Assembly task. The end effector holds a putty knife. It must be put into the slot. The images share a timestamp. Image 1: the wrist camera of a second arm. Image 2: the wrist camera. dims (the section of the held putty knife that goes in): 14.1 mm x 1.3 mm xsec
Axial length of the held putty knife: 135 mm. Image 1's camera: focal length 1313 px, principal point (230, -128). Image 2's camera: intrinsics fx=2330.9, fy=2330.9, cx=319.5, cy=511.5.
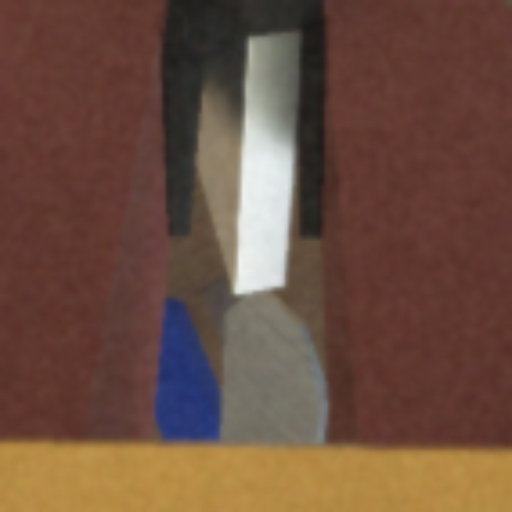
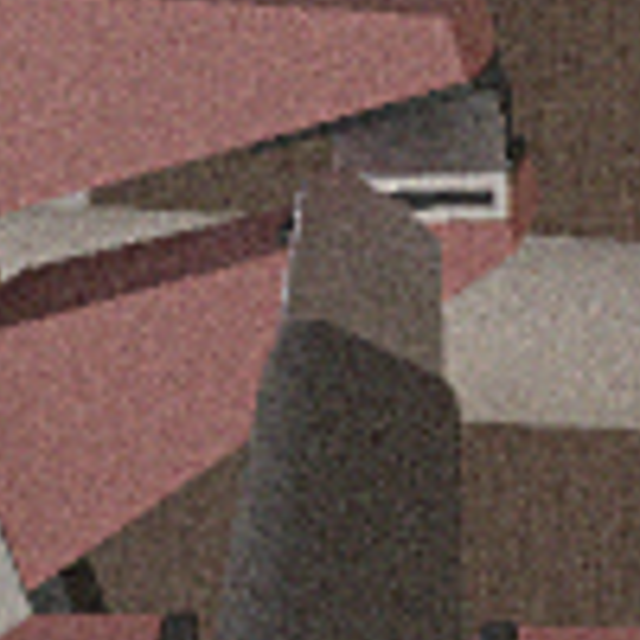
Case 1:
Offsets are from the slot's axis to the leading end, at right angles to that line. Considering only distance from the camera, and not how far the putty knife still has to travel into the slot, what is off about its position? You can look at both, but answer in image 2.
It is too close to the camera
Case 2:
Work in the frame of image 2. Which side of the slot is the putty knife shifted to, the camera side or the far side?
The camera side, 3.4 mm.
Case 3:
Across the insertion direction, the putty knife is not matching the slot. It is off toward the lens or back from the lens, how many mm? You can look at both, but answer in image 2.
Toward the lens, 3.4 mm.
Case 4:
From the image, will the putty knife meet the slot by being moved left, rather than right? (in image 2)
No
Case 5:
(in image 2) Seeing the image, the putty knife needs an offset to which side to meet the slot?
The right
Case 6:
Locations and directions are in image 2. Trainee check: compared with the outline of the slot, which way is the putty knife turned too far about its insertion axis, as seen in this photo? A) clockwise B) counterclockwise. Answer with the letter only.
A
